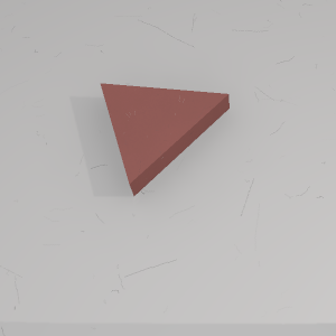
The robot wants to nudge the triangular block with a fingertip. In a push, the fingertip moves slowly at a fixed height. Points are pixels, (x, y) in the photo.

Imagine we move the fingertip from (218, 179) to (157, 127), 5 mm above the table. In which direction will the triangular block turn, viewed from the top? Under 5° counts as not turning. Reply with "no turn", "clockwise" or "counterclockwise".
no turn
